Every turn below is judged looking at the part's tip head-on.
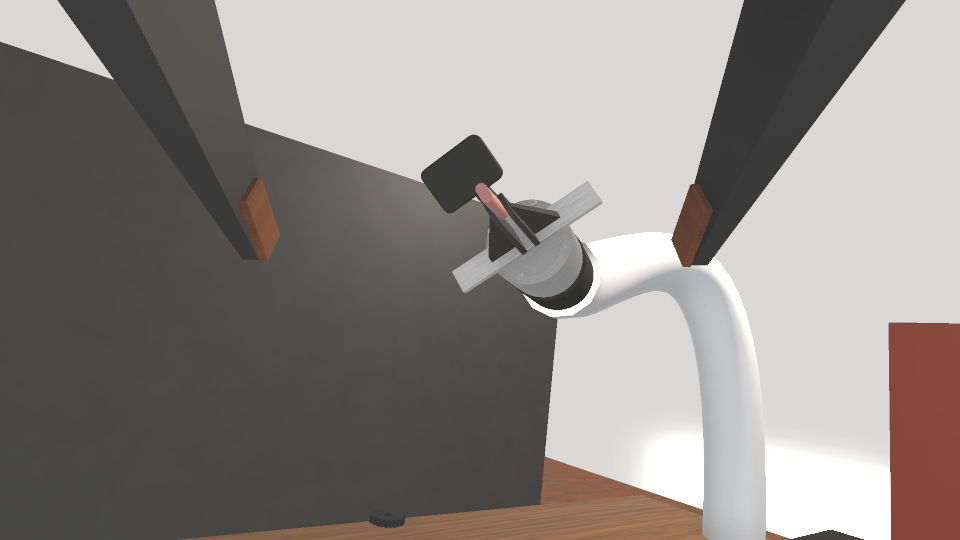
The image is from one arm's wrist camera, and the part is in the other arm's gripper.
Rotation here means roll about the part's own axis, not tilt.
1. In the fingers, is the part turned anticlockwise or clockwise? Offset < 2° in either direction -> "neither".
neither
